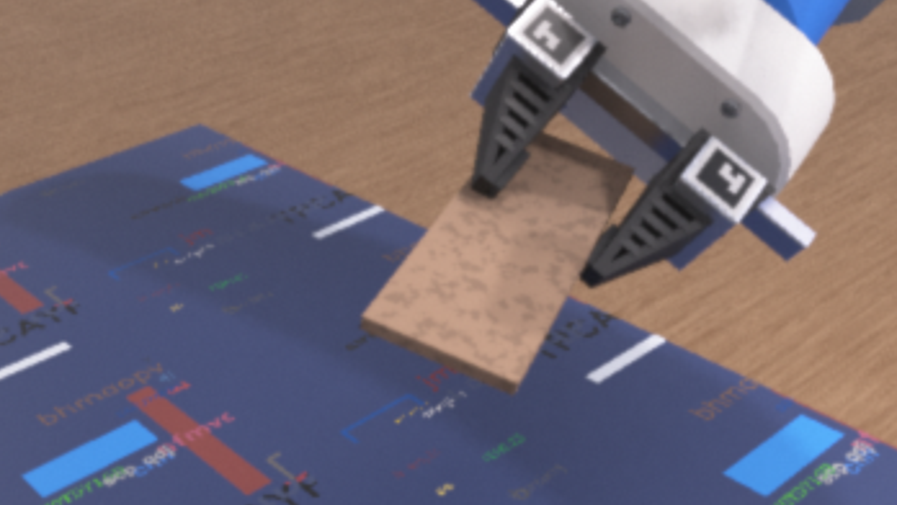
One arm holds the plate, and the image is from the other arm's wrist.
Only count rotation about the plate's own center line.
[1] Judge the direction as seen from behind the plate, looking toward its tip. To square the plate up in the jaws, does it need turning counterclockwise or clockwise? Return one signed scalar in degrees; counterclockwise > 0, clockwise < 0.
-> +18
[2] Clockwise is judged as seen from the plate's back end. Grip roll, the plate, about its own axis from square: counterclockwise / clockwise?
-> Clockwise
